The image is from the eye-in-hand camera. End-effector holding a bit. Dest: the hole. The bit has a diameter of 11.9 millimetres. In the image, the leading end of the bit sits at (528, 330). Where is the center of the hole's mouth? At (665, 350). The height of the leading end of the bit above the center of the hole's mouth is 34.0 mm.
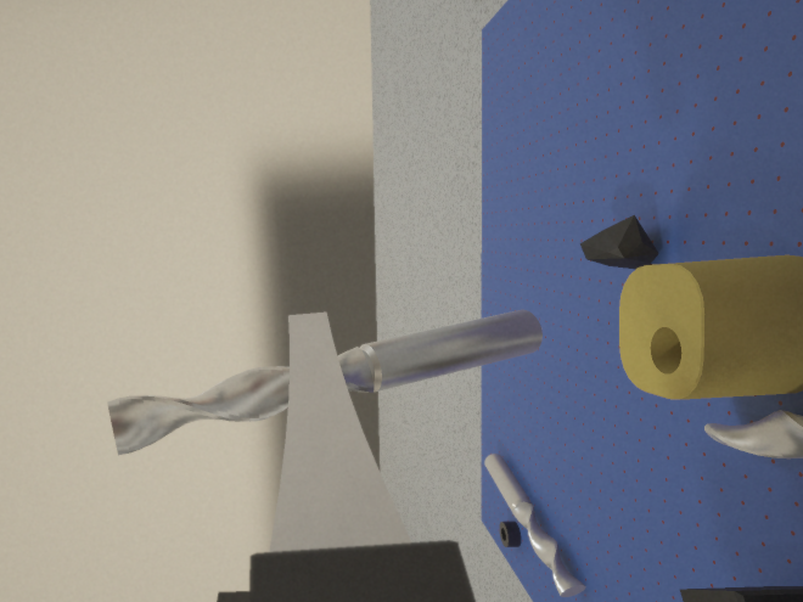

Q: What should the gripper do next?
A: Swing the bit's back end 8° up in the image and 20° farther from the camera, pivoting on its leading end. Move the bit 7.5 mm down in the image and 0.5 mm closer to the camera. Then slide it straight in.
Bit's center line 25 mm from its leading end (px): (449, 349)
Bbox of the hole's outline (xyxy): [650, 327, 681, 374]
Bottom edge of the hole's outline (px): (667, 374)
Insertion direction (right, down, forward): [1.00, -0.07, -0.07]
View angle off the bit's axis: 48°
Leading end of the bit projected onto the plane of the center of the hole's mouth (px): (661, 321)
